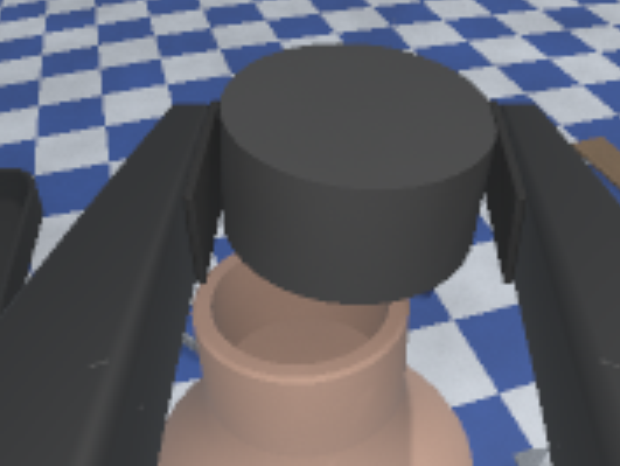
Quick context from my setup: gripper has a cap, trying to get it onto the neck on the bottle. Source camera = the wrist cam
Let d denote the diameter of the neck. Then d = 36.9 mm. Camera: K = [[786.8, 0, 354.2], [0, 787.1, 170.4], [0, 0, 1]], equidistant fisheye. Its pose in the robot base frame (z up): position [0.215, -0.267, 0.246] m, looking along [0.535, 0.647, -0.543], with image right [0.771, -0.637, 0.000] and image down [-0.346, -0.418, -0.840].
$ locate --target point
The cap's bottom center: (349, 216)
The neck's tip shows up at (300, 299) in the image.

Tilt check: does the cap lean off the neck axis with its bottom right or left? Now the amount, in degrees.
left, 4.4°
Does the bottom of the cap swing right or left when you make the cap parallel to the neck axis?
right
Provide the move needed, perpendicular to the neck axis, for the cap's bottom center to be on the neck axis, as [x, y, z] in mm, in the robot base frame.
[-11.0, -0.4, 0.0]
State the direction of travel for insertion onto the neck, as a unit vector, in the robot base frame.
[0.00, 0.00, -1.00]
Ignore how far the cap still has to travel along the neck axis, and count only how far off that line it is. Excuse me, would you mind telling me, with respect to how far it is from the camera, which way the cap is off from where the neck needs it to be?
Too far from the camera
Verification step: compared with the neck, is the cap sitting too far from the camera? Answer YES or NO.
YES
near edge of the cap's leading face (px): (354, 306)
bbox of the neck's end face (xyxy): [196, 235, 404, 377]
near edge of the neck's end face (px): (299, 376)
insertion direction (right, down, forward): [0.00, 0.84, 0.54]
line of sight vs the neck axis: 47.9°
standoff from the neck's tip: 12.0 mm
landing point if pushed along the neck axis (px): (349, 271)
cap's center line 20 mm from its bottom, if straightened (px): (348, 109)
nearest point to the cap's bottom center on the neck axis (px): (296, 243)
